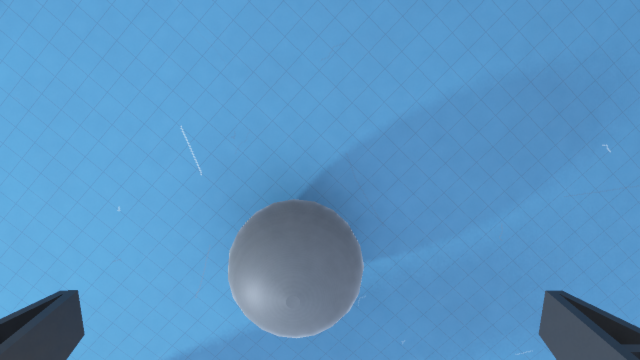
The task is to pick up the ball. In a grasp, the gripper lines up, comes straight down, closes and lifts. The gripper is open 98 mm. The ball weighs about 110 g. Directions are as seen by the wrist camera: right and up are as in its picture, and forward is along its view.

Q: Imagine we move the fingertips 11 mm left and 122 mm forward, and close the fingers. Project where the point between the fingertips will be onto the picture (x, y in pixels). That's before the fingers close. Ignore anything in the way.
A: [293, 238]

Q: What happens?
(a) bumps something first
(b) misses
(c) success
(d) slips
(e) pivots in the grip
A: d

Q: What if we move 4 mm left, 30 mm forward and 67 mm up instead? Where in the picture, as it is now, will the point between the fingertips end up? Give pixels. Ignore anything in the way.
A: [300, 40]

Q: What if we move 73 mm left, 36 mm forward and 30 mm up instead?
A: [66, 172]

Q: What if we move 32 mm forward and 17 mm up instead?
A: [315, 220]

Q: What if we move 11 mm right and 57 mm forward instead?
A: [347, 263]

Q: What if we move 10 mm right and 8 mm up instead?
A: [358, 272]

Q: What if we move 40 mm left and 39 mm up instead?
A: [124, 130]

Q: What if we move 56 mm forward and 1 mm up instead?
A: [315, 261]

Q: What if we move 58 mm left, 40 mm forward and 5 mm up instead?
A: [123, 258]
